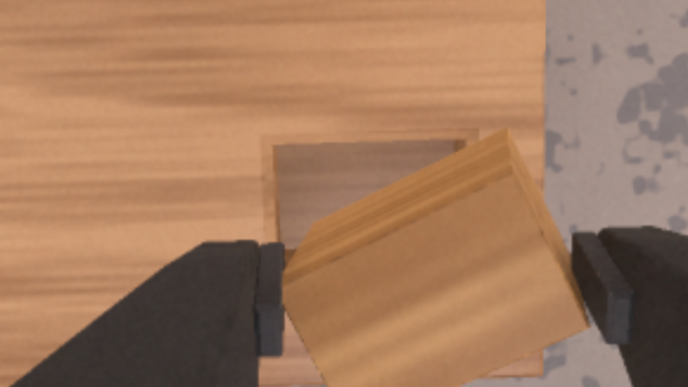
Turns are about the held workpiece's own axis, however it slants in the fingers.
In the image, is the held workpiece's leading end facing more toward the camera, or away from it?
Away
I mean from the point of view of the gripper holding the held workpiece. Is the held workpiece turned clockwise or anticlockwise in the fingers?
Anticlockwise
